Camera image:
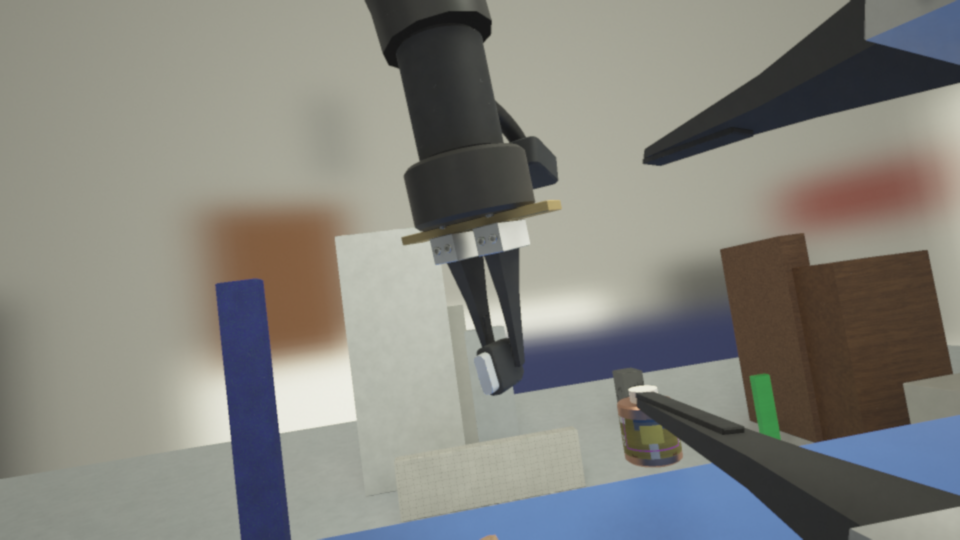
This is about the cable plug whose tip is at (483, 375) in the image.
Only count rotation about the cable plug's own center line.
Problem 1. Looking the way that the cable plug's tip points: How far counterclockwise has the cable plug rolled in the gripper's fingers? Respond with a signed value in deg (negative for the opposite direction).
-7

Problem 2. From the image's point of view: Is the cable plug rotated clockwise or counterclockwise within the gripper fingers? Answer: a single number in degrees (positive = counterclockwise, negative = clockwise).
7

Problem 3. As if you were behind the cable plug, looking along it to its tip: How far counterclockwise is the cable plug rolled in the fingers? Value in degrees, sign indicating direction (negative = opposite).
-7
